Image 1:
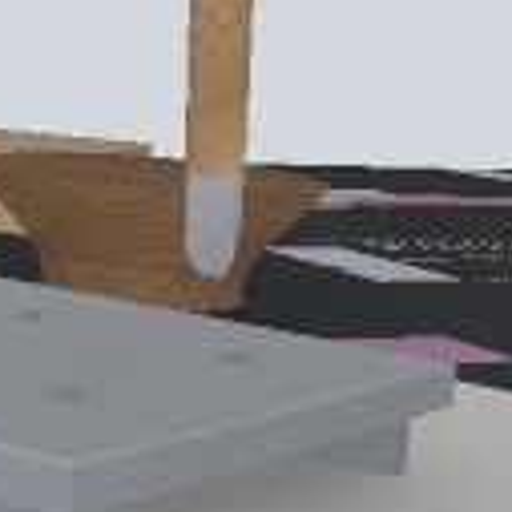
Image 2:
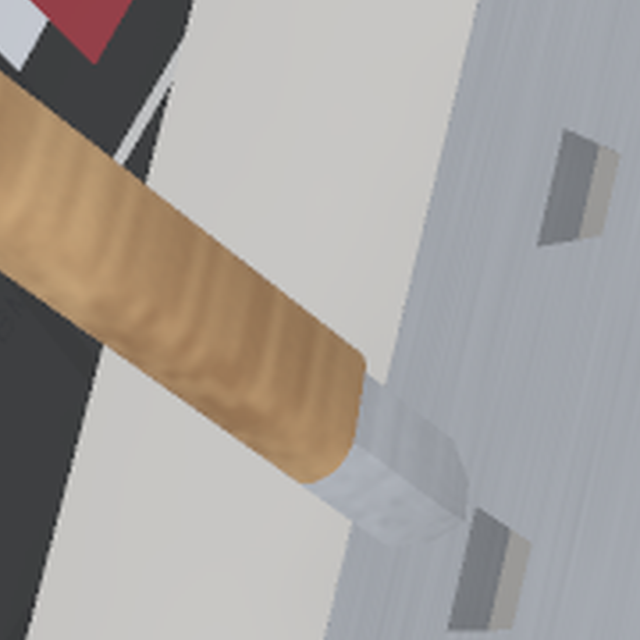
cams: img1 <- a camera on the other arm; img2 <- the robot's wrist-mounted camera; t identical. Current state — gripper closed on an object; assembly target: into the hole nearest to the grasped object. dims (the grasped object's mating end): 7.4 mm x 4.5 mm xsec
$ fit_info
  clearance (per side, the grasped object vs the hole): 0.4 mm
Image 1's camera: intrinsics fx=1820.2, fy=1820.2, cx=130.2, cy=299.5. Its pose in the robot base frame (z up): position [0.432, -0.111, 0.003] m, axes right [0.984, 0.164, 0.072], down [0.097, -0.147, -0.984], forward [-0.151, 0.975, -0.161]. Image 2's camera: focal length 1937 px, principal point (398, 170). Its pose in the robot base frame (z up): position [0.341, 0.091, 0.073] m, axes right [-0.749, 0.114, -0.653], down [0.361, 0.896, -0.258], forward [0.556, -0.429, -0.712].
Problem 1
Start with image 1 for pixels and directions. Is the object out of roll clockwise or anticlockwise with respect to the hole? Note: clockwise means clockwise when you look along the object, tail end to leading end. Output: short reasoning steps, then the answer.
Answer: Across its leading end, its midline runs from (199, 265) to (225, 267)
Matched to the hole, that would run from (201, 262) to (222, 270)
So it's rolled about 28° anticlockwise
=> anticlockwise
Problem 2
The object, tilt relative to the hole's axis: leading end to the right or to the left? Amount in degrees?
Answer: 2° right
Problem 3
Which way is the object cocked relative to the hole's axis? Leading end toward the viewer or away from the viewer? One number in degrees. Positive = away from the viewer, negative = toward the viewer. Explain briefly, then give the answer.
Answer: If it were straight, the object would be seen about 82° from end-on
It's seen about 61° from end-on
Its tail end leans 82 - 61 = 21° toward the viewer, so its leading end points away from the viewer
=> +21
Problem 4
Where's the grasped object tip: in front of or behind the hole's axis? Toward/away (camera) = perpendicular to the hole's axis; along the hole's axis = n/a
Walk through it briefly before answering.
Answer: Image 1: leading end at (212, 266), hole at (252, 358)
Image 2: leading end at (451, 507), hole at (491, 577)
Let g be the gap along the axis, d the offset away from image 1's camera, and s the offset to the right in image 1
s ≈ -4.5 mm
In image 1 it looks 8.3 mm out along the axis: 0.98 g + 0.19 d = 8.3
In image 2 it looks -3.8 mm across the axis (down is positive): 0.89 d + 0.46 s = -3.8
Solving: g = 8.8 mm, d = -1.9 mm
=> in front
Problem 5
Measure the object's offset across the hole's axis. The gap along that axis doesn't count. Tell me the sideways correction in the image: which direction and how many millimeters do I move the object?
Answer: Right, 4.5 mm
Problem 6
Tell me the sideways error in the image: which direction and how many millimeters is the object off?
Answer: Left, 4.5 mm
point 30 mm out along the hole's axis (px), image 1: (278, 44)
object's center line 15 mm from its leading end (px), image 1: (217, 121)
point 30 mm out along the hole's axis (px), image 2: (157, 518)
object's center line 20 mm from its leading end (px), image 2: (230, 342)
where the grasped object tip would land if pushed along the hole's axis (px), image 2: (536, 525)
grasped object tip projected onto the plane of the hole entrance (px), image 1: (204, 358)
